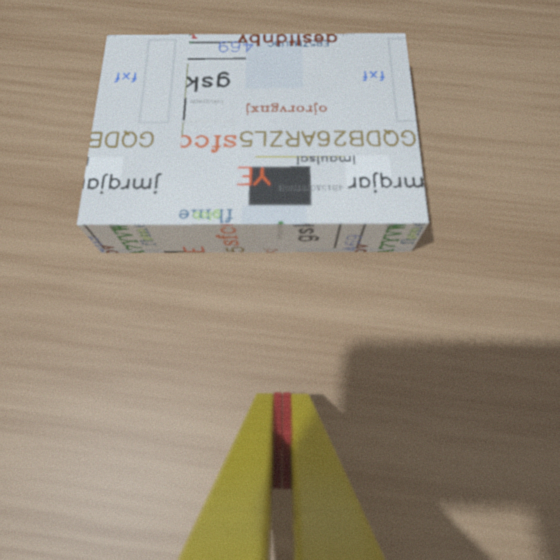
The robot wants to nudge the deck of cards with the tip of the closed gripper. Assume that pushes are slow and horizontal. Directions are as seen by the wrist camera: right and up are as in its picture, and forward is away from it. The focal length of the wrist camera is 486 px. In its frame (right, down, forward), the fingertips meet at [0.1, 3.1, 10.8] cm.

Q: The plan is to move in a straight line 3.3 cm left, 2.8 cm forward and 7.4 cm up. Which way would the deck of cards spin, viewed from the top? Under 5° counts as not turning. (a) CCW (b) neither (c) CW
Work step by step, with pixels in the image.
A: The push goes from [282, 418] to [163, 125].
In the image, it goes mostly up.
The center of mass is at [256, 141].
The push's line passes left of the center of mass.
Pushing up, left of the center of mass, turns it clockwise.
Answer: c
